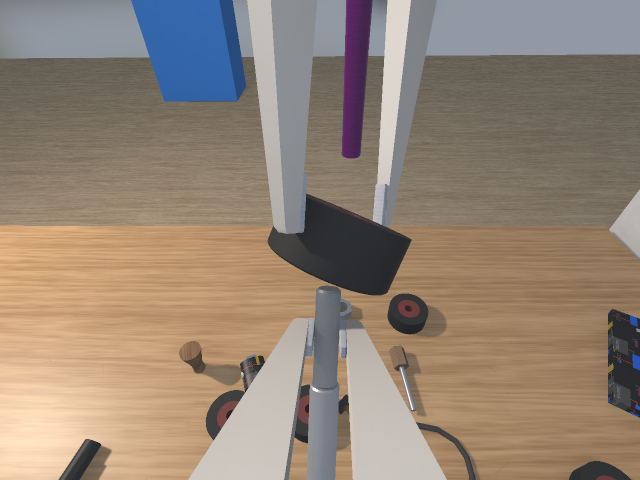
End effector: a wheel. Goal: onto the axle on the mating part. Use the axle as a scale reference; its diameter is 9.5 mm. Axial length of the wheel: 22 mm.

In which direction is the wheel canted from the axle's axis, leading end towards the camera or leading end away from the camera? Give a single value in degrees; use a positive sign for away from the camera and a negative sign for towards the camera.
2

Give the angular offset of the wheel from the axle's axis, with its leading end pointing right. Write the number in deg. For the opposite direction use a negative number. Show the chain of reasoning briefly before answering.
Leading end at (327, 265)
20 mm back along its center line: (348, 216)
If it were straight, that would be at (329, 212)
The difference has a component of 18.7 px right
At about 2.67 px/mm, that's 18.7 / 2.67 = 7.0 mm
Its rear end leans asin(7.0 / 20) = 20° that way, so its leading end points left
Final answer: -20

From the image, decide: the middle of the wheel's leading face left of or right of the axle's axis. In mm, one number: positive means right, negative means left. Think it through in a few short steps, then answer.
Leading end at (327, 265), axle at (328, 288)
Gap along the axis ≈ 8.4 mm
Pushed straight on, it lands at (326, 286)
Its miss has a component of 2.0 px left
Scale that way ≈ 2.62 px/mm
Offset = 2.0 / 2.62 = 0.8 mm
Final answer: -0.8

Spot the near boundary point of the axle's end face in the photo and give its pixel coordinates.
(328, 291)

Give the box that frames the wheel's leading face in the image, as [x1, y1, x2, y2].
[266, 238, 387, 296]

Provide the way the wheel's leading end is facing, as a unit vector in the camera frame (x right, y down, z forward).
[-0.39, 0.91, 0.14]

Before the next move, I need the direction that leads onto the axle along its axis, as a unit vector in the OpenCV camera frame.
[-0.04, 0.99, 0.11]

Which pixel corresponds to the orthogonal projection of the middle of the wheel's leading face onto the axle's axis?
(329, 266)

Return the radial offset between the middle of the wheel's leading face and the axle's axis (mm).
2.4
